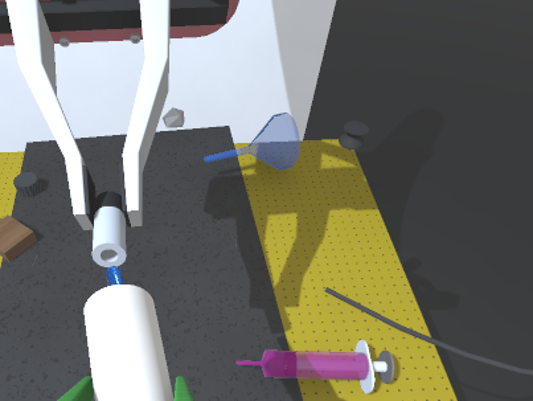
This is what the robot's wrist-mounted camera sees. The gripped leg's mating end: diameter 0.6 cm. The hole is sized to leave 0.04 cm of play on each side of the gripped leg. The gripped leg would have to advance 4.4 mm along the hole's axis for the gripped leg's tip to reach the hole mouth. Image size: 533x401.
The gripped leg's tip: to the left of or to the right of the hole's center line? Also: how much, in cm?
right, 0.2 cm

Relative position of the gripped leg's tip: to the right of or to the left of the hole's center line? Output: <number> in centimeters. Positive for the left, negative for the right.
-0.2

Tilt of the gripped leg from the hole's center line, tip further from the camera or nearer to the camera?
further

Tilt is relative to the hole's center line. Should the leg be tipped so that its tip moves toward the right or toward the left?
Its tip should move toward the right.

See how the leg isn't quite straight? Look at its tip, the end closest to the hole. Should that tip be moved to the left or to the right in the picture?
Right

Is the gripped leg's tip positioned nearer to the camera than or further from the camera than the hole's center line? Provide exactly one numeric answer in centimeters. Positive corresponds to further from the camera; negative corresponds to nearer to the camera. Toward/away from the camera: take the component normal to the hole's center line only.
+0.4
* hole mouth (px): (109, 255)
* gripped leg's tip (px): (113, 271)
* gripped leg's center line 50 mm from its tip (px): (131, 377)
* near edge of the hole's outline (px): (109, 249)
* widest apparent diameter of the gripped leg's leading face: 15 px
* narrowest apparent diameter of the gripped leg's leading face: 11 px
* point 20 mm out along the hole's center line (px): (108, 295)
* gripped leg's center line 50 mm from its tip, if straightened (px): (112, 387)
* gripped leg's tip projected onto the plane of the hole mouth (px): (113, 263)
